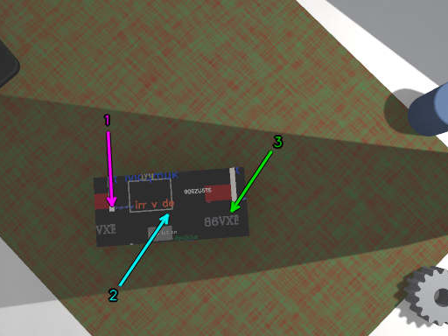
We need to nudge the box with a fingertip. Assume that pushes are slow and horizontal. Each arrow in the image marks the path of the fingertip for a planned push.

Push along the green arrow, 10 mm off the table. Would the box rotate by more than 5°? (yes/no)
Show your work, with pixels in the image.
The push goes from (270, 152) to (231, 210).
In the image, it goes mostly down.
The center of mass is at (172, 206).
The push's line passes right of the center of mass.
Pushing down, right of the center of mass, turns it clockwise.
Answer: yes
